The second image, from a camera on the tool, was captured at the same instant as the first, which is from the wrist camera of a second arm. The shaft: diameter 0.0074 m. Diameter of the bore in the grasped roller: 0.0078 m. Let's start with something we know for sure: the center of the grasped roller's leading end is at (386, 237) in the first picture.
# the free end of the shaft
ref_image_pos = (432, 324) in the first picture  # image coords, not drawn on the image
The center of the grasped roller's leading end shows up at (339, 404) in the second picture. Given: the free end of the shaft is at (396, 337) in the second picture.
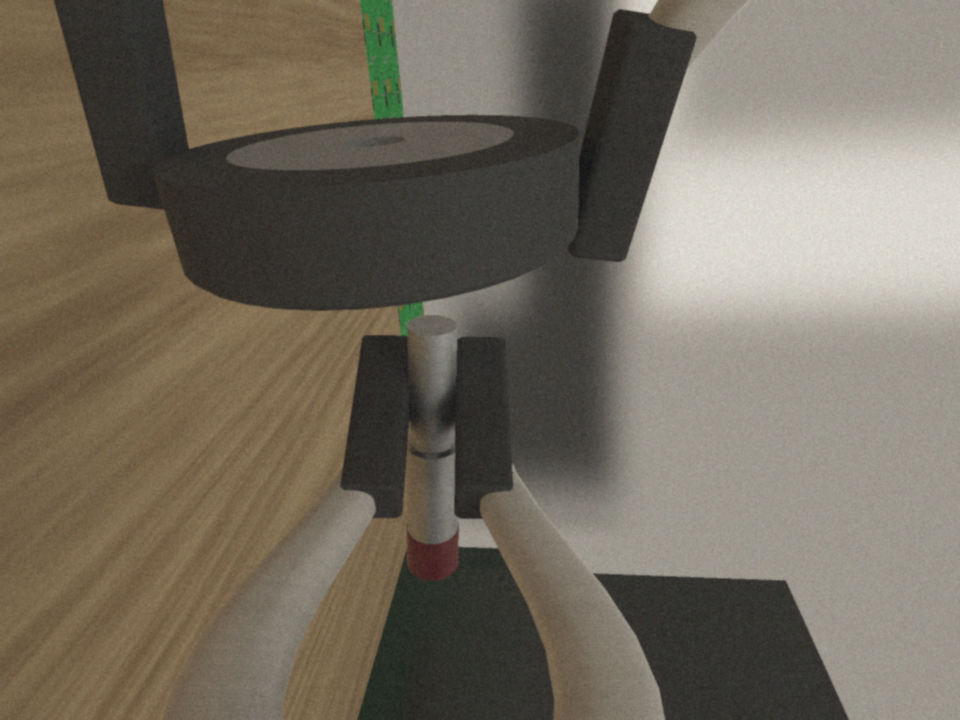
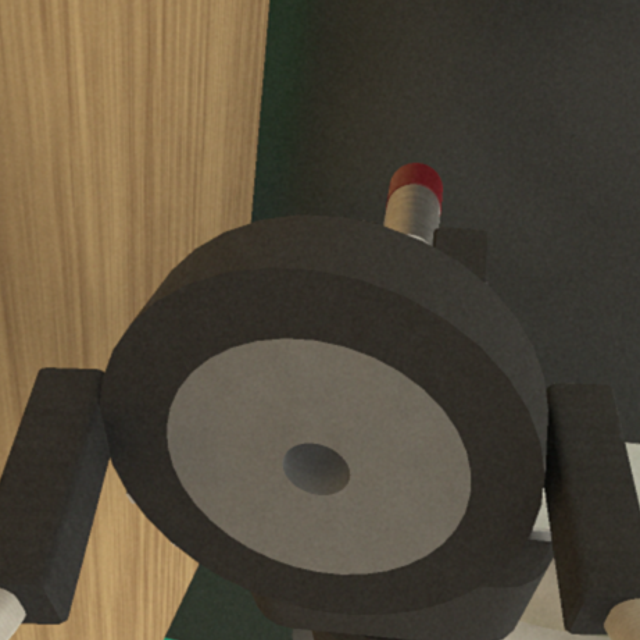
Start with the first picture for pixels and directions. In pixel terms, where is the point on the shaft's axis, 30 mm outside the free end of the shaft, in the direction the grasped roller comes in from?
(431, 103)
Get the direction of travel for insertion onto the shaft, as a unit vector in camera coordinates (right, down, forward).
[-0.04, 0.88, 0.48]
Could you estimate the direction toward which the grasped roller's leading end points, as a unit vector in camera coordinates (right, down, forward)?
[0.06, 0.87, 0.48]
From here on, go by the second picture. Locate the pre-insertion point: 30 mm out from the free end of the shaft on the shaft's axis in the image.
(376, 492)
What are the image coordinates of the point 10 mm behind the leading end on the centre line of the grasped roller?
(320, 457)
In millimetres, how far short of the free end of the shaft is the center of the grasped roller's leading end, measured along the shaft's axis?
13 mm
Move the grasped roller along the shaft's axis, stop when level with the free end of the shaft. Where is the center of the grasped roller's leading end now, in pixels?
(352, 343)
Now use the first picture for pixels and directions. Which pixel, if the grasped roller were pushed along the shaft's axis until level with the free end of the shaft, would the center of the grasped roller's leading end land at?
(390, 328)
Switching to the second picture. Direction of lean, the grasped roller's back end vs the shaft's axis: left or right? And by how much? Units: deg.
5° left
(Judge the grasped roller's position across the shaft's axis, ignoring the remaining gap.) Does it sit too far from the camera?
Yes.
